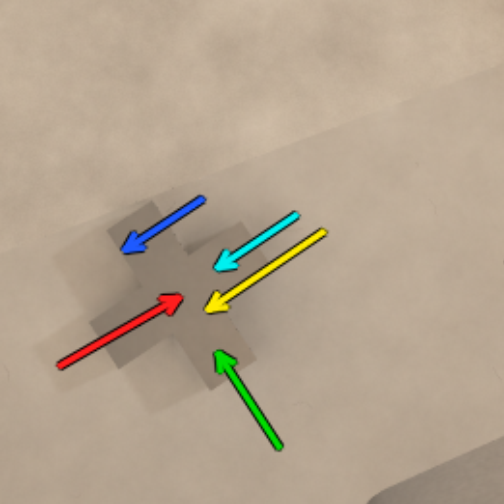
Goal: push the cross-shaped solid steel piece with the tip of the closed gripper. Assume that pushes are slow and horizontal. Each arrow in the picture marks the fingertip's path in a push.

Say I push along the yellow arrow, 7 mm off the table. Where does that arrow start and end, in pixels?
From (323, 231) to (208, 309)

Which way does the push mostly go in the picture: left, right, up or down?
left

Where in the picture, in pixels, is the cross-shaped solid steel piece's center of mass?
(181, 293)

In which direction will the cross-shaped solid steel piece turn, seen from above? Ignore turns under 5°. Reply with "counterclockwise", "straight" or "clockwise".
clockwise
